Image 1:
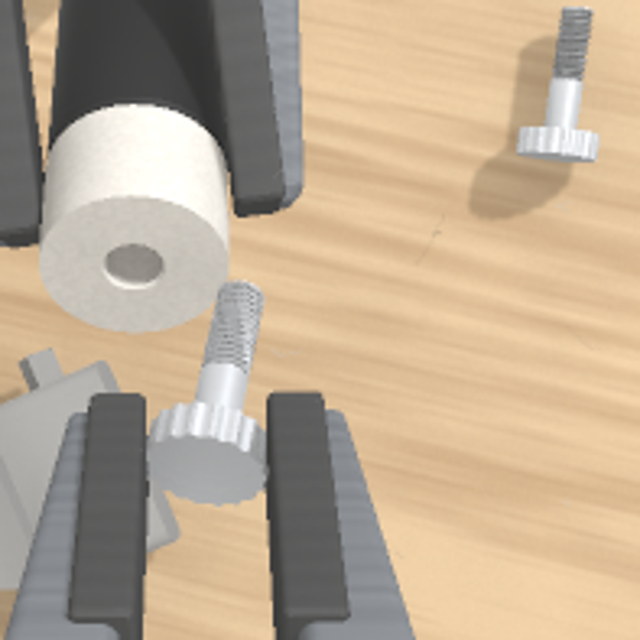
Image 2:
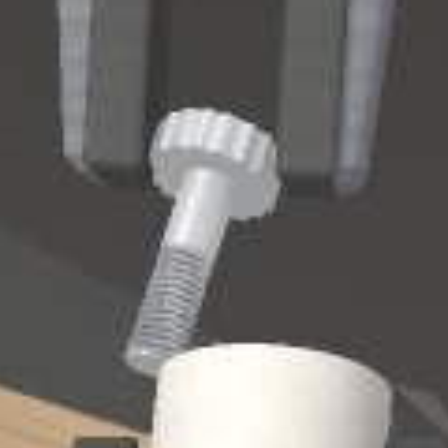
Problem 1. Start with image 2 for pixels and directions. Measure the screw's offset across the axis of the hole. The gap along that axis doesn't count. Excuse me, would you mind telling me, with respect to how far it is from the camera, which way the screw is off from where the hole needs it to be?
Too far from the camera
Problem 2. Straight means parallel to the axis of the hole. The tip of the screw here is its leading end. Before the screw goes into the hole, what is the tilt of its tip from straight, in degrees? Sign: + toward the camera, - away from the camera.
+2.9°
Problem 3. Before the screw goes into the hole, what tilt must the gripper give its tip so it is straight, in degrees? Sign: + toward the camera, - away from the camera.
-2.9°
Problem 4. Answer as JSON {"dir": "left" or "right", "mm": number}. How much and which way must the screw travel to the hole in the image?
{"dir": "right", "mm": 10.6}
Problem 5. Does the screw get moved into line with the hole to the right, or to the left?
right
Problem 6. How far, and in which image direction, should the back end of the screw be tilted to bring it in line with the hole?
10.9° to the left
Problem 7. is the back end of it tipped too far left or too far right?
right
